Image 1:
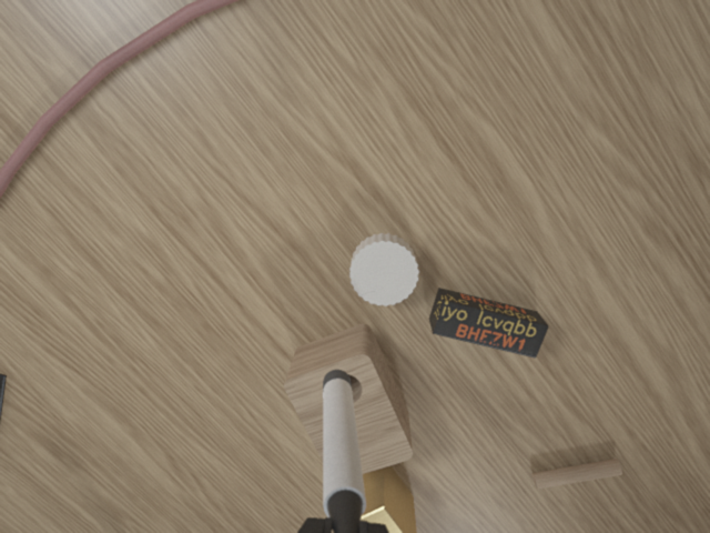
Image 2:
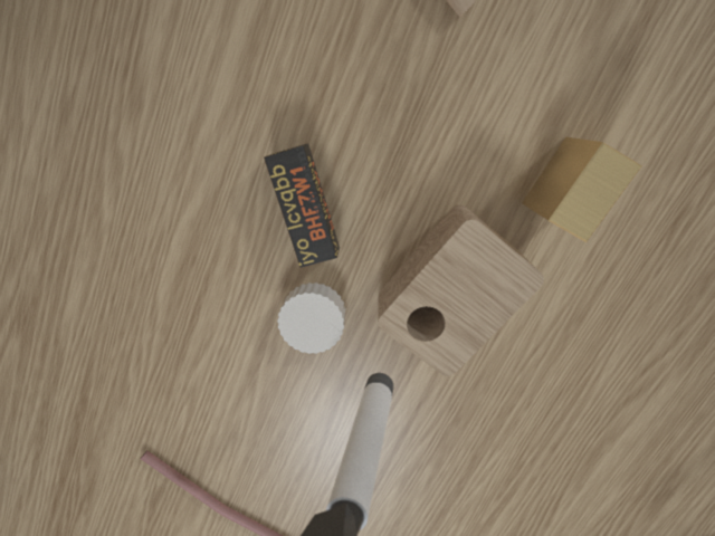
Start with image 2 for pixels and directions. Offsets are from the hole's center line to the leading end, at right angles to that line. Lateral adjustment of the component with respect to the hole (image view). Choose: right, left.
Right
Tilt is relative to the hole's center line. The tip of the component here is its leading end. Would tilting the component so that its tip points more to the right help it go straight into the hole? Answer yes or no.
no
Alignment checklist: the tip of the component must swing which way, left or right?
left
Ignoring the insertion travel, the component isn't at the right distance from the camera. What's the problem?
It's too far from the camera.
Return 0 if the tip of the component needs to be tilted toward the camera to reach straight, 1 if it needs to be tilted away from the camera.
0
